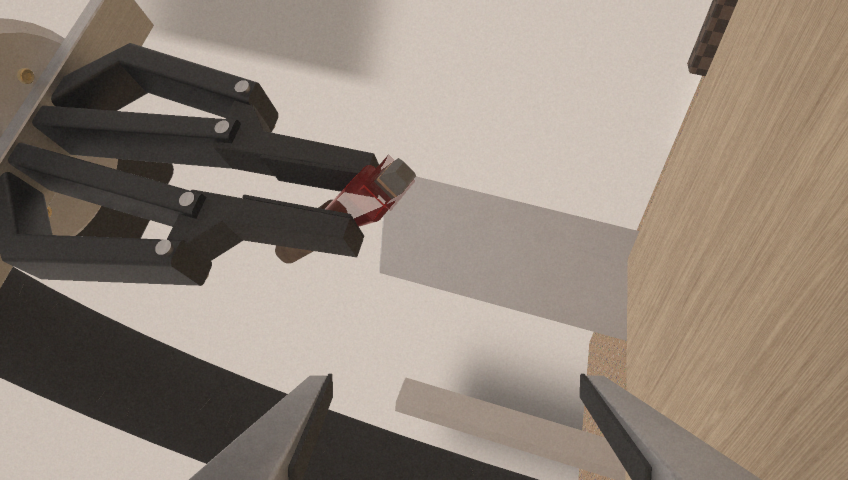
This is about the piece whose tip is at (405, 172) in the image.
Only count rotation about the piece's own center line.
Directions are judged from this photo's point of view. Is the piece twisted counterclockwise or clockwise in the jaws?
Clockwise
